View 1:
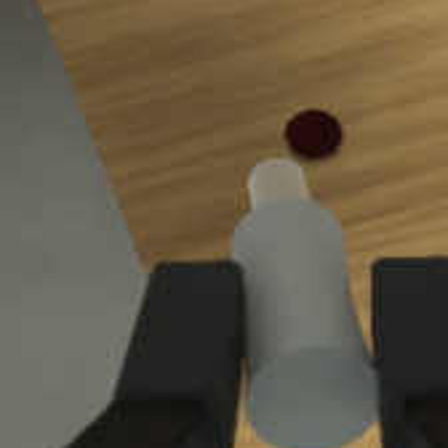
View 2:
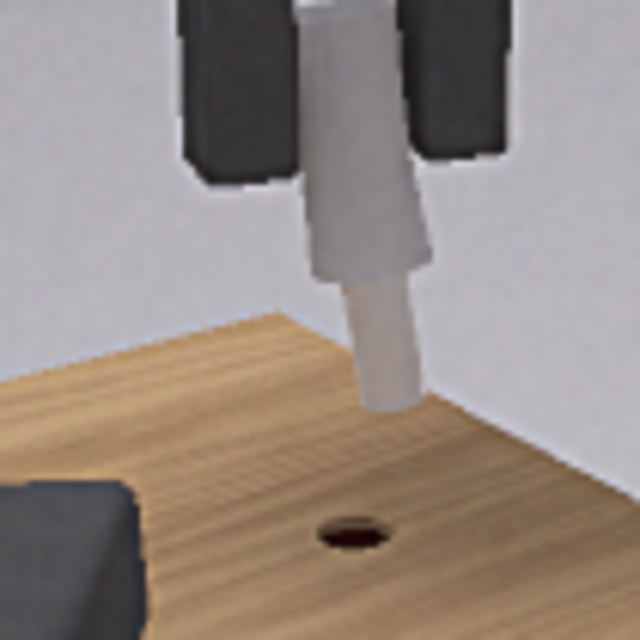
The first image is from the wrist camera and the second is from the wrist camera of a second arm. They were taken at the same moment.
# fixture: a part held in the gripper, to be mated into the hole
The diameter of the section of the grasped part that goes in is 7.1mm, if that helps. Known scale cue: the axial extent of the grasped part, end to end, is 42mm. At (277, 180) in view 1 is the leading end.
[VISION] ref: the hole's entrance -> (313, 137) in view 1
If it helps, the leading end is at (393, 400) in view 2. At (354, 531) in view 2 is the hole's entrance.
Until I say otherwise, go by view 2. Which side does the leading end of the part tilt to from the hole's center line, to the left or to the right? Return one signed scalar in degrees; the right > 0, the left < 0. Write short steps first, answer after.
Leading end at (393, 400)
30 mm back along its center line: (350, 125)
If it were straight, that would be at (389, 124)
The difference has a component of 39.7 px to the left
At about 9.84 px/mm, that's 39.7 / 9.84 = 4.0 mm
Its back end leans asin(4.0 / 30) = 8° that way, so its leading end points to the right
So: 8
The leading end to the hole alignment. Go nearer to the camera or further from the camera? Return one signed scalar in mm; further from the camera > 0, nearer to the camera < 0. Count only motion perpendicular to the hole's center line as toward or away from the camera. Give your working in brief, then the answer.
View 2: leading end at (393, 400), hole at (354, 531)
View 1: leading end at (277, 180), hole at (313, 137)
Let g be the gap along the axis, d the offset away from view 2's camera, and s the offset to the right in view 2
s ≈ 4.4 mm
In view 2 it looks 13.6 mm out along the axis: 0.89 g + 0.45 d - 0.01 s = 13.6
In view 1 it looks 5.5 mm out along the axis: 0.39 g + 0.87 d - 0.29 s = 5.5
Solving: g = 14.7 mm, d = 1.2 mm
So: -1.2
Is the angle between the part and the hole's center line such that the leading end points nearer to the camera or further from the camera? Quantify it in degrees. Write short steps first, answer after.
If it were straight, the part would be seen about 67° from end-on
It's seen about 69° from end-on
Its back end leans 69 - 67 = 2° further from the camera, so its leading end points nearer to the camera
So: 2° nearer
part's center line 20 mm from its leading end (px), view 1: (292, 269)
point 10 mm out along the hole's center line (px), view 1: (313, 166)
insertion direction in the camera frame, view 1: [0.03, -0.40, 0.92]
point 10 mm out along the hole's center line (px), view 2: (352, 446)
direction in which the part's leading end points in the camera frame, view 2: [0.14, 0.95, 0.30]
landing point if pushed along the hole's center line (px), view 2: (395, 524)
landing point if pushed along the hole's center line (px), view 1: (280, 135)
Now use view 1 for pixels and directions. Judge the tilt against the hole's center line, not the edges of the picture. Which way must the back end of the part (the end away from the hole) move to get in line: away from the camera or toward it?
Toward it
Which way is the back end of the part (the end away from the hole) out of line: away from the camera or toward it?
Away from the camera
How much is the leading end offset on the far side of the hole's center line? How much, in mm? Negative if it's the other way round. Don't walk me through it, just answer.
0.0
